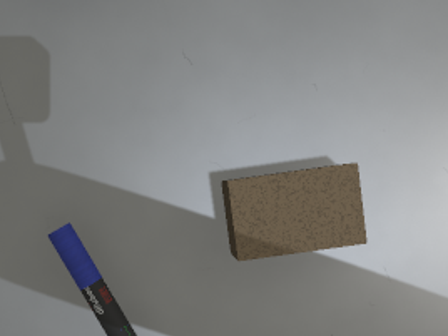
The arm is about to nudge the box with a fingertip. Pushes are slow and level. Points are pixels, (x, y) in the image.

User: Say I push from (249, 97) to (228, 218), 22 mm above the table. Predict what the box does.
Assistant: It slides, and turns counterclockwise by about 35° (seen from above).
